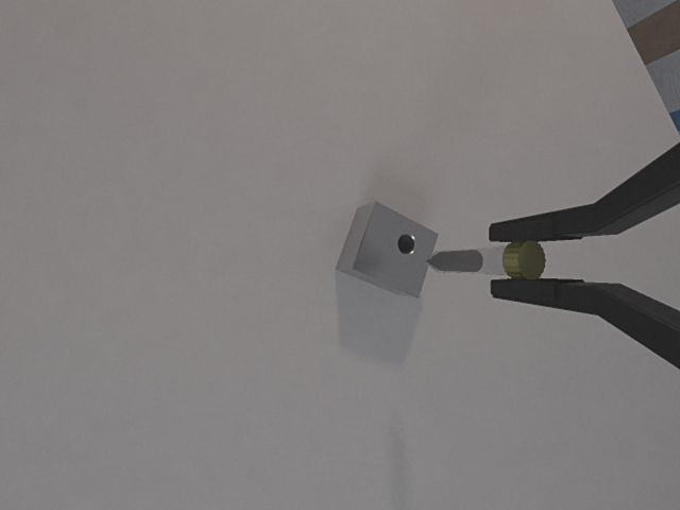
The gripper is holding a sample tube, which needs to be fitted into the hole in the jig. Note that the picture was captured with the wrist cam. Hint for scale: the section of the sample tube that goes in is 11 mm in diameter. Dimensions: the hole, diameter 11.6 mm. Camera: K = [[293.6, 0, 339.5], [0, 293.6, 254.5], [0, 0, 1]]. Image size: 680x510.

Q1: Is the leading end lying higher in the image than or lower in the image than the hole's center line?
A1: lower

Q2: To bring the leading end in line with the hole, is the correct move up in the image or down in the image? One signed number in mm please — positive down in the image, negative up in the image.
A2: -10.2

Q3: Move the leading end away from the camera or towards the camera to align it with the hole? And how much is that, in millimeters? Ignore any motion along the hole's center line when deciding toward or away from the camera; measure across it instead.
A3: away, 4.5 mm

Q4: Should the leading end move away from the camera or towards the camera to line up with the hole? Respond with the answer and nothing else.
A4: away

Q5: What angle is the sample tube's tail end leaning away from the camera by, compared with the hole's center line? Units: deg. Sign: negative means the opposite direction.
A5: -0.7

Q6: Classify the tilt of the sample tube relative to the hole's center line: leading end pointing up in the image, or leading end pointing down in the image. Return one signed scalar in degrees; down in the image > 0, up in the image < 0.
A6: 0.2

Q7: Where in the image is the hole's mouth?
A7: (407, 244)

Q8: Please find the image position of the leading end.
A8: (427, 261)

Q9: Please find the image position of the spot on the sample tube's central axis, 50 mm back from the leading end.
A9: (518, 260)

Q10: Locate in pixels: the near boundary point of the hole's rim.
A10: (398, 244)

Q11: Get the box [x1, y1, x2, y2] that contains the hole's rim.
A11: [398, 234, 415, 253]

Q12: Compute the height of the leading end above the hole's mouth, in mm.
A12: 23.4 mm

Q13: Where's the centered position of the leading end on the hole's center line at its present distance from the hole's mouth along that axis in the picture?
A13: (433, 241)

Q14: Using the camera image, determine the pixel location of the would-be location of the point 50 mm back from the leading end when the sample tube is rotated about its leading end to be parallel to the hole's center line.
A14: (519, 260)

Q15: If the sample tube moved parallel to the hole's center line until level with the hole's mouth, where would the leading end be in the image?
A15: (401, 261)
